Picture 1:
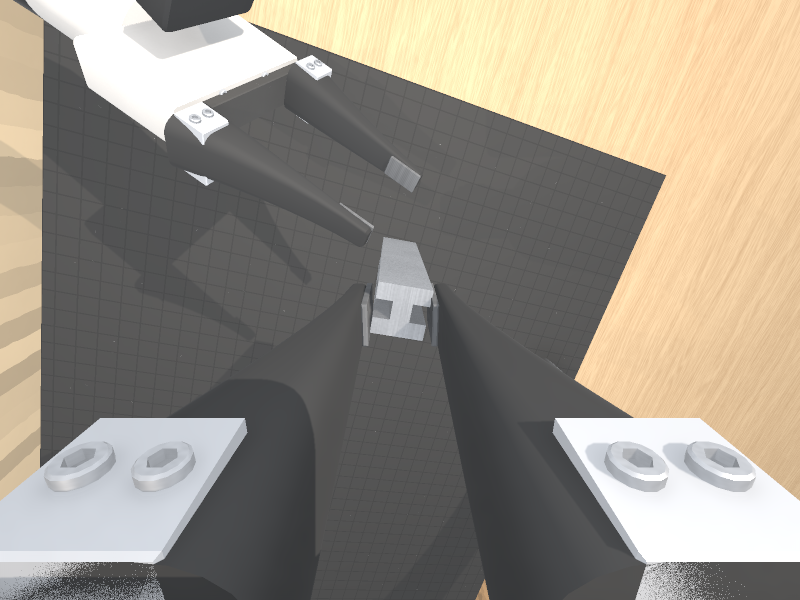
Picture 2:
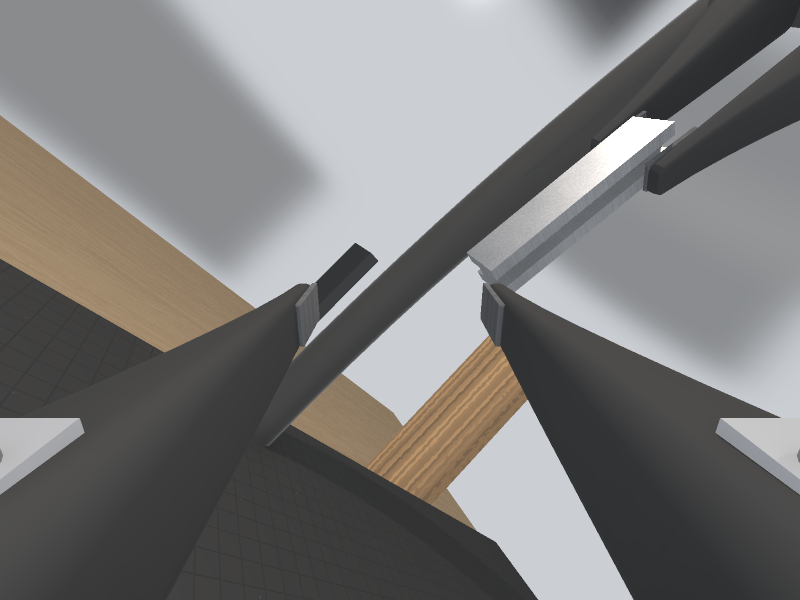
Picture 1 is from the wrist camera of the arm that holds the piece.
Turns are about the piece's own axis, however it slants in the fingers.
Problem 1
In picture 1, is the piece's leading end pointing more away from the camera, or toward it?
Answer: away
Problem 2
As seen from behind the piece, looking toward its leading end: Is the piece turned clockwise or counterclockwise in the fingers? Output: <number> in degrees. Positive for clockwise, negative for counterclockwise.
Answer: 10
